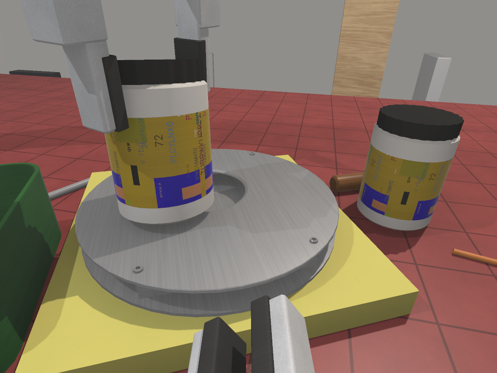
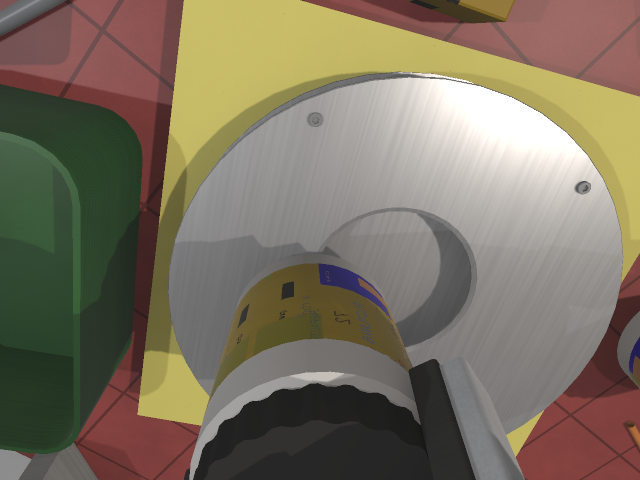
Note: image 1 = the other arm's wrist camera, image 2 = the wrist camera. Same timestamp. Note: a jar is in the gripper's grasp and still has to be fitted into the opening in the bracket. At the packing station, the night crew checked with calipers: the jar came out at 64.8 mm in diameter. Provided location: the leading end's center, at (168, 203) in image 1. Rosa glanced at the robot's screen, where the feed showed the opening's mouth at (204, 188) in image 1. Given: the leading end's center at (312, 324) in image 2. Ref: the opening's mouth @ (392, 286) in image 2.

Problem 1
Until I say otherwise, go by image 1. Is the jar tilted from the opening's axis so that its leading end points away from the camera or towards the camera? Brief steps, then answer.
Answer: Leading end at (168, 203)
50 mm back along its center line: (159, 133)
If it were straight, that would be at (160, 136)
The difference has a component of 3.0 px away from the camera
At about 0.52 px/mm, that's 3.0 / 0.52 = 5.8 mm
Its back end leans asin(5.8 / 50) = 7° that way, so its leading end points towards the camera
Answer: towards
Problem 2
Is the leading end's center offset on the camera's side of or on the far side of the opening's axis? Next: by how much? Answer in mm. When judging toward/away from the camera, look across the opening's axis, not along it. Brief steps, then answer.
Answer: Image 1: leading end at (168, 203), opening at (204, 188)
Image 2: leading end at (312, 324), opening at (392, 286)
Let g be the gap along the axis, d the offset away from image 1's camera, and s the offset to the right in image 1
s ≈ -27.2 mm
In image 1 it looks -9.6 mm out along the axis: 0.88 g + 0.48 d + 0.03 s = -9.6
In image 2 it looks 5.6 mm out along the axis: 0.53 g - 0.69 d + 0.49 s = 5.6
Solving: g = 3.5 mm, d = -24.7 mm
Answer: camera's side, 24.7 mm
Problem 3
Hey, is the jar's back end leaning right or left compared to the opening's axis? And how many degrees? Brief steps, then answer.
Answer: Leading end at (168, 203)
50 mm back along its center line: (159, 133)
If it were straight, that would be at (160, 136)
The difference has a component of 0.5 px left
At about 1.62 px/mm, that's 0.5 / 1.62 = 0.3 mm
Its back end leans asin(0.3 / 50) = 0° that way
Answer: 0°
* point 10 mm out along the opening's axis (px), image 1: (203, 176)
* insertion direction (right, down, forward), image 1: [-0.02, 0.88, 0.48]
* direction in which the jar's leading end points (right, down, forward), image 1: [0.01, 0.92, 0.38]
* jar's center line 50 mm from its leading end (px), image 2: (316, 402)
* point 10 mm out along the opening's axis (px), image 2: (396, 299)
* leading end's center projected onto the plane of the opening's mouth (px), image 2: (312, 319)
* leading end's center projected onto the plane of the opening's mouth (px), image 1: (168, 208)
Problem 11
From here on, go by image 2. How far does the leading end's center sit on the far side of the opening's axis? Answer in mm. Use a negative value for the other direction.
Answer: 10.7
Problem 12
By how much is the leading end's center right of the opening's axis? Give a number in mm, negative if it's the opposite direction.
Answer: -35.2
